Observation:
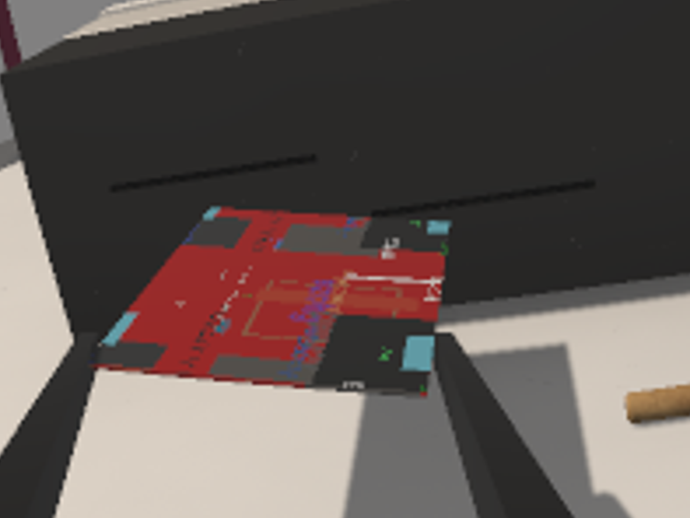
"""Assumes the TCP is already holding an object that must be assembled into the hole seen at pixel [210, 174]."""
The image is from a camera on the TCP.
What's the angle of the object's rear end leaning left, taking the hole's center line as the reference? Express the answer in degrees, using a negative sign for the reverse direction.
-2
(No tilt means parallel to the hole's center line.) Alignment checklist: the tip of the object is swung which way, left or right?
left
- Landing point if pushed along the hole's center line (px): (346, 180)
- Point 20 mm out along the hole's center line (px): (187, 200)
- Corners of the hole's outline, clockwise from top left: (110, 185), (314, 154), (316, 162), (112, 192)
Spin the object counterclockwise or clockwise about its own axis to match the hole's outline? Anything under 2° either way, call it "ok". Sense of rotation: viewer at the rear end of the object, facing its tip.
Counterclockwise
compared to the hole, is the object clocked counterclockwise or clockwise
clockwise
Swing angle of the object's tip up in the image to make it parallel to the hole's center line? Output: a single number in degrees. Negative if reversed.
3
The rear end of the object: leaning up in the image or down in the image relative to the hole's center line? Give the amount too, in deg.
3° up
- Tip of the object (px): (328, 216)
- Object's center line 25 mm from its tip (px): (311, 253)
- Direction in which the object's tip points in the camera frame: [0.19, -0.26, 0.95]
